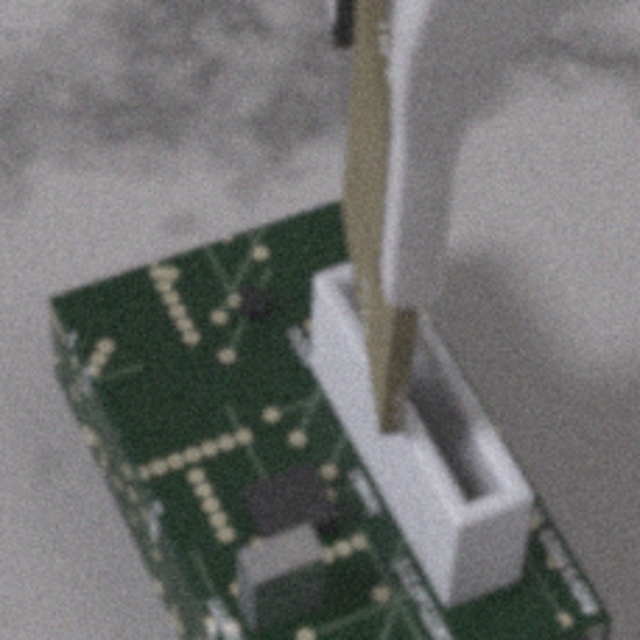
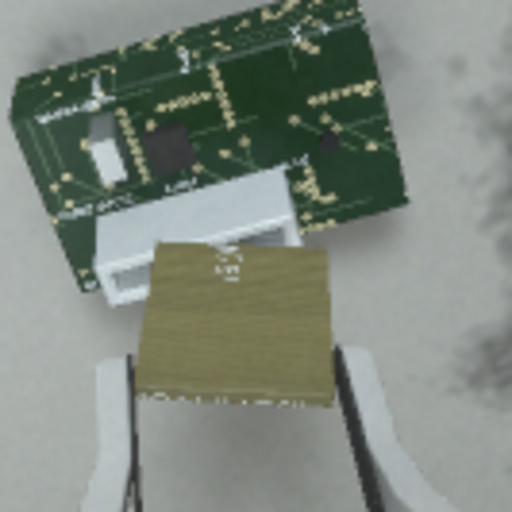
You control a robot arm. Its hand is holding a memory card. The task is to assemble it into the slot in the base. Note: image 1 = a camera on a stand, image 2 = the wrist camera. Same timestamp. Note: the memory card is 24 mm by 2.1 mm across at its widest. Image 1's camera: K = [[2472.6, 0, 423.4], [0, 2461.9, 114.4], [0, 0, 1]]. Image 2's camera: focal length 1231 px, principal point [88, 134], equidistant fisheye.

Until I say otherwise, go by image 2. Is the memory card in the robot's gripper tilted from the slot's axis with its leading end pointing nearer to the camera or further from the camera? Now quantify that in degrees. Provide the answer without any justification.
Further, 1 deg

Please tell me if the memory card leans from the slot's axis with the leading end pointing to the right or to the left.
Right

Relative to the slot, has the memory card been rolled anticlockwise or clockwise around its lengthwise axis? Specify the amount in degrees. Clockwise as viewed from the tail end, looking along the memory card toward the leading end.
Clockwise, 17 deg

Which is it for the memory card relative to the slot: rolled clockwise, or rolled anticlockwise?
Clockwise

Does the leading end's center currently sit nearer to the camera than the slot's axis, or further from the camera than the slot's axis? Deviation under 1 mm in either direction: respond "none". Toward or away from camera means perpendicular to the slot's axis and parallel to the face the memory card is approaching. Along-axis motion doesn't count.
Nearer

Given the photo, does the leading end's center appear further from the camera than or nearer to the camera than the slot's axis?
Nearer
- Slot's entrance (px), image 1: [421, 380]
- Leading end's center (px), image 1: [371, 317]
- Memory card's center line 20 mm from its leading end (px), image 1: [384, 194]
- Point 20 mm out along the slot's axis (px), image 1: [437, 242]
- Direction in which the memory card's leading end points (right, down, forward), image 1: [-0.07, 0.57, 0.82]
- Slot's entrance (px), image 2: [199, 263]
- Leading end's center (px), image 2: [241, 250]
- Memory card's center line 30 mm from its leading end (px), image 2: [233, 387]
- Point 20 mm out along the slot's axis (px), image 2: [206, 350]
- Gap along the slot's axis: 2.4 mm
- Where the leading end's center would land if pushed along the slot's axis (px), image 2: [240, 241]
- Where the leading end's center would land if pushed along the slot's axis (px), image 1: [370, 332]

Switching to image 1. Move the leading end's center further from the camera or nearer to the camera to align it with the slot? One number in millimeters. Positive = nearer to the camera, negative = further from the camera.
4.7

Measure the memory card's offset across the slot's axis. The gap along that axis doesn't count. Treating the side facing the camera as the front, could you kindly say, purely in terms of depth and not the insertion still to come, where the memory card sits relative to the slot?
Behind it
